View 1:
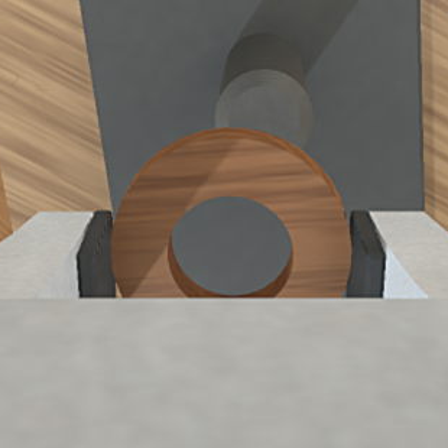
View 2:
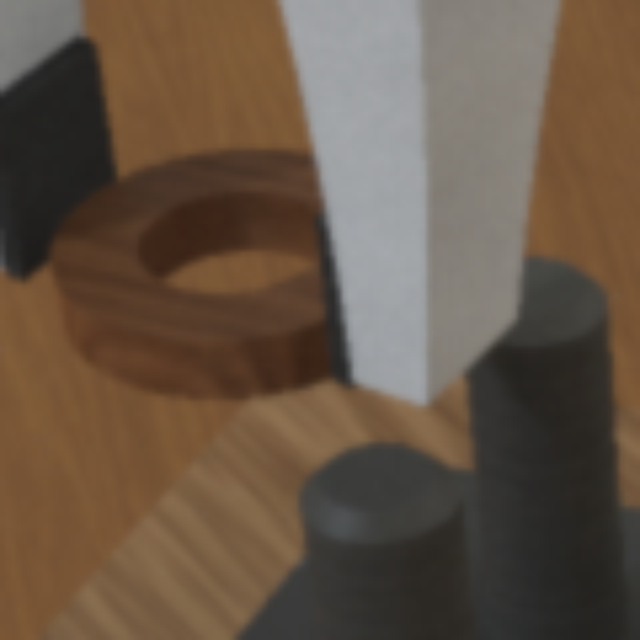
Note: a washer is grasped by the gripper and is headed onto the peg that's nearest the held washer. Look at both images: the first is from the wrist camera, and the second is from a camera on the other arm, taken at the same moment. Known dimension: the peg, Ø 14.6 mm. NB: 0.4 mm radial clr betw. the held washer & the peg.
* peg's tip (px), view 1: (264, 122)
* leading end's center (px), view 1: (232, 240)
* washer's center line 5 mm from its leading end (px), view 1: (230, 254)
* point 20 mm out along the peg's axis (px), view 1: (264, 158)
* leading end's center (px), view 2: (242, 300)
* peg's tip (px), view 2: (377, 476)
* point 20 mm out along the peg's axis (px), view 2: (353, 281)
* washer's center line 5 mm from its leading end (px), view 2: (234, 247)
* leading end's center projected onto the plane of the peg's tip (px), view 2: (277, 524)
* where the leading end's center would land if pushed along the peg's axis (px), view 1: (236, 188)

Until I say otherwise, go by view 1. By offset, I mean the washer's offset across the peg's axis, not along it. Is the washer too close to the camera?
No.

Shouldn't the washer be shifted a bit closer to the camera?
Yes

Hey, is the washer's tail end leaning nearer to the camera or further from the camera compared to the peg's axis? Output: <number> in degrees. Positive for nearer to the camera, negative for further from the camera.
0

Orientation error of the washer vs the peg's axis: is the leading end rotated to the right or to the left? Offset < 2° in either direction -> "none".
none

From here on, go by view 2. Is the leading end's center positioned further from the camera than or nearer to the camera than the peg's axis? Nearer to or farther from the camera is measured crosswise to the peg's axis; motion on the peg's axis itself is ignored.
nearer

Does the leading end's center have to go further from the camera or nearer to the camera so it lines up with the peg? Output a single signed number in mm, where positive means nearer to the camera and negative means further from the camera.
-5.6
